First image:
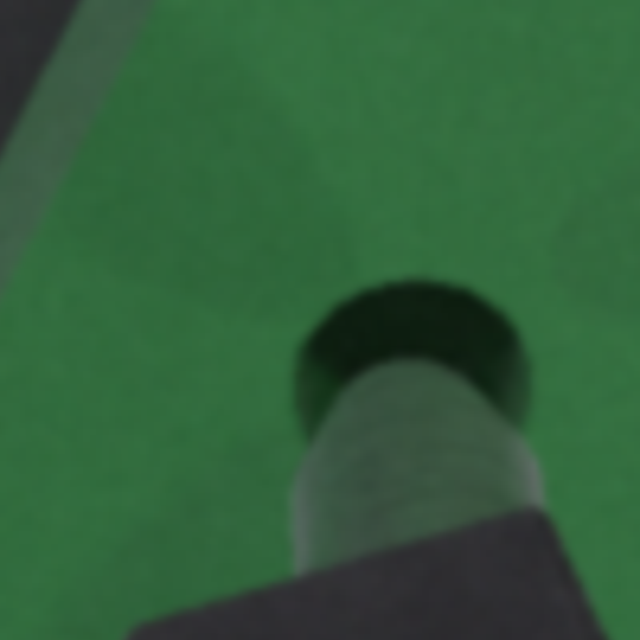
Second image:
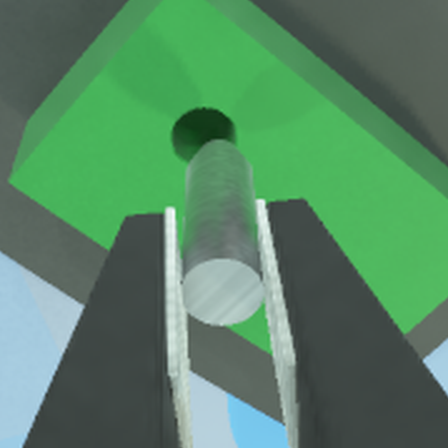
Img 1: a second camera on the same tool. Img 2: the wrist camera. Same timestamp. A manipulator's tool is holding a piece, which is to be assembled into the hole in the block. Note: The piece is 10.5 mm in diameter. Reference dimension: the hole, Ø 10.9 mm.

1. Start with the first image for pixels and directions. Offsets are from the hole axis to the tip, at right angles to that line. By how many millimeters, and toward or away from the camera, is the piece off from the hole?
2 mm toward the camera.
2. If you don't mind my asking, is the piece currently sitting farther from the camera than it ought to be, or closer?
closer
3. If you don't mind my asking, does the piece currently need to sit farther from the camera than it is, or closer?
farther
